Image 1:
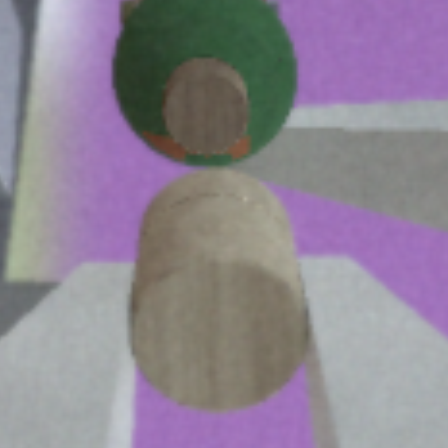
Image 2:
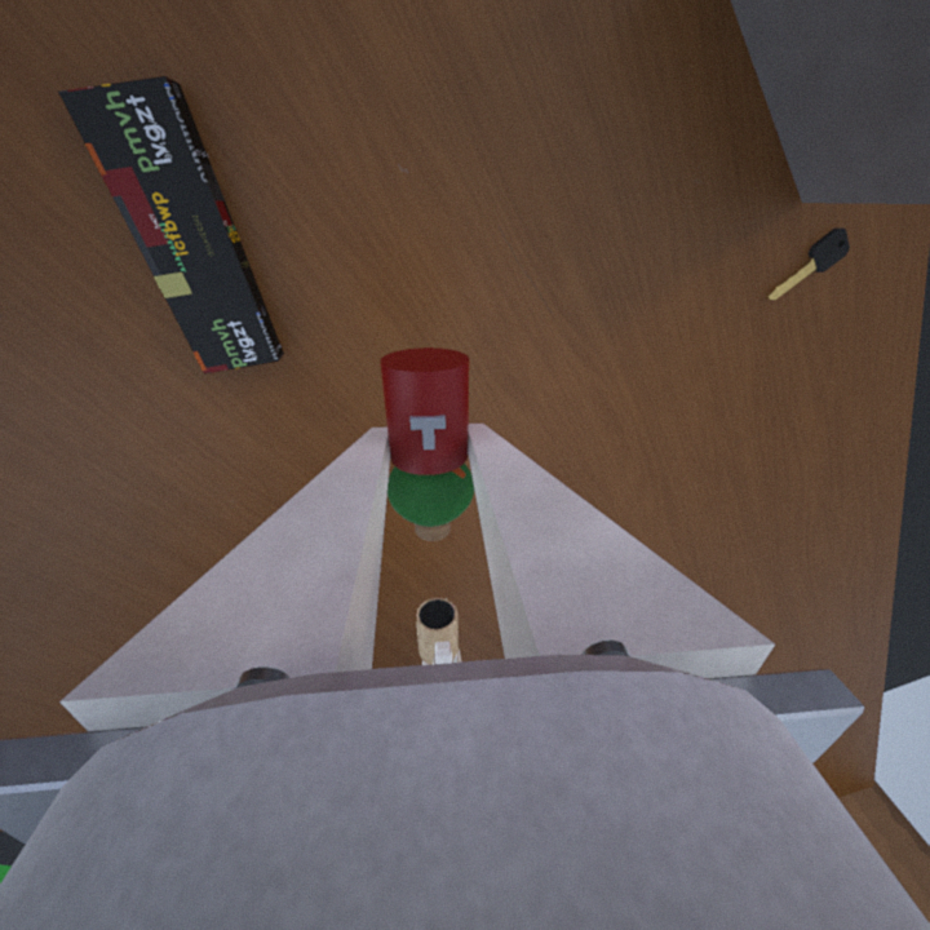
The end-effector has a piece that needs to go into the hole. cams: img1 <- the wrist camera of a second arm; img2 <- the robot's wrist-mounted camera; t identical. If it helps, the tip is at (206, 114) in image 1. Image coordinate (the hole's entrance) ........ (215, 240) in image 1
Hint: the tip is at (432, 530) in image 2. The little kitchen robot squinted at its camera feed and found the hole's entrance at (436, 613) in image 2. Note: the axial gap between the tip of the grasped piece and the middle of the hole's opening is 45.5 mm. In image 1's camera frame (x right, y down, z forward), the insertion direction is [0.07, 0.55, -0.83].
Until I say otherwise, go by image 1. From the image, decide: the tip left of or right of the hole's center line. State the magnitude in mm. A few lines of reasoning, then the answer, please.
Tip at (206, 114), hole at (215, 240)
Gap along the axis ≈ 45.5 mm
Pushed straight in, it lands at (209, 240)
Its miss has a component of 6.9 px left
Scale that way ≈ 8.58 px/mm
Offset = 6.9 / 8.58 = 0.8 mm
So: 0.8 mm left
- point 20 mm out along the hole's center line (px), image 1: (213, 177)
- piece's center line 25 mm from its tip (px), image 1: (205, 65)
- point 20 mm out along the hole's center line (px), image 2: (435, 580)
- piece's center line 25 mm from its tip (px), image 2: (430, 472)
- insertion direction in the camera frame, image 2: [0.00, 0.85, 0.52]
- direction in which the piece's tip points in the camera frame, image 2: [0.00, 0.85, 0.52]
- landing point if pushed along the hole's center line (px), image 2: (436, 612)
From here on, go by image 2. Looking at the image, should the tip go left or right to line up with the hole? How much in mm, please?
0.0 mm
